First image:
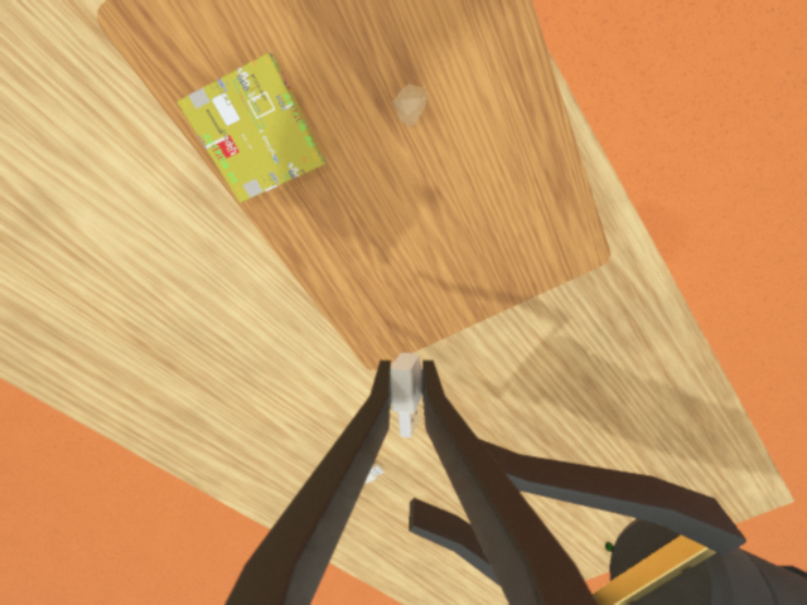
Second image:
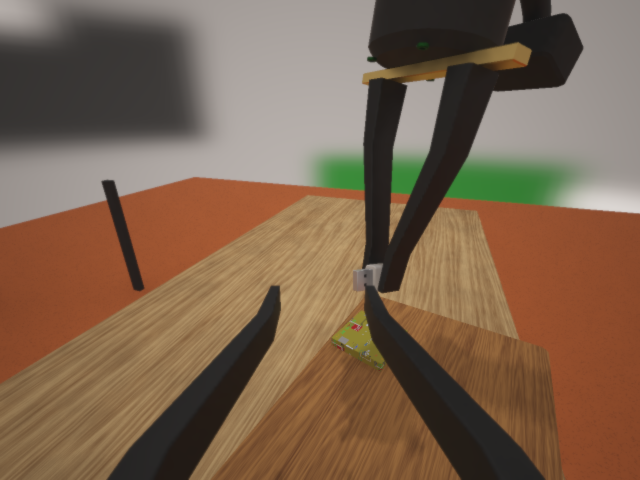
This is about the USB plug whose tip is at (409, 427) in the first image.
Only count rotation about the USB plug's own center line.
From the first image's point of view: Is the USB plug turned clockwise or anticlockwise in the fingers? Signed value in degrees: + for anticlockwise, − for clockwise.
-17

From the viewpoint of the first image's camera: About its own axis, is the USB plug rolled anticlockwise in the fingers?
no

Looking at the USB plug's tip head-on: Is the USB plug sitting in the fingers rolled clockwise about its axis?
no
